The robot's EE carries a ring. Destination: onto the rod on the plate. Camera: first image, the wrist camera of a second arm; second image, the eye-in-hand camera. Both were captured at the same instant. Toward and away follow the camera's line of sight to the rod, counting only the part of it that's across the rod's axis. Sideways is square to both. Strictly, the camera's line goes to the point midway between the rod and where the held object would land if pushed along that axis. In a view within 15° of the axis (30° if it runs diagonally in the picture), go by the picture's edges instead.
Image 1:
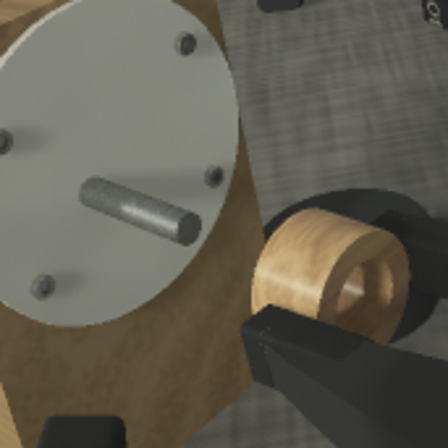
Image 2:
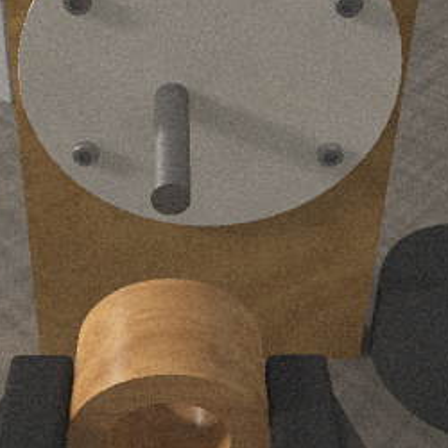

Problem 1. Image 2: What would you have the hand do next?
It's lined up and straight, so push it straight on.
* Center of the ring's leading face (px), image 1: (299, 275)
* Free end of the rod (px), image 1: (189, 229)
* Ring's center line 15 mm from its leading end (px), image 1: (354, 296)
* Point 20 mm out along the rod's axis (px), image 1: (251, 253)
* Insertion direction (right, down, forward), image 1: [-0.76, -0.15, 0.63]
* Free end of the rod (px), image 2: (170, 199)
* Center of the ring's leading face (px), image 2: (169, 343)
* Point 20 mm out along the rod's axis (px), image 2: (170, 275)
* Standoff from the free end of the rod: 34.0 mm
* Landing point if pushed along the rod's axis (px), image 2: (171, 203)
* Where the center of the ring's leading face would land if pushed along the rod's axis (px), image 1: (190, 232)
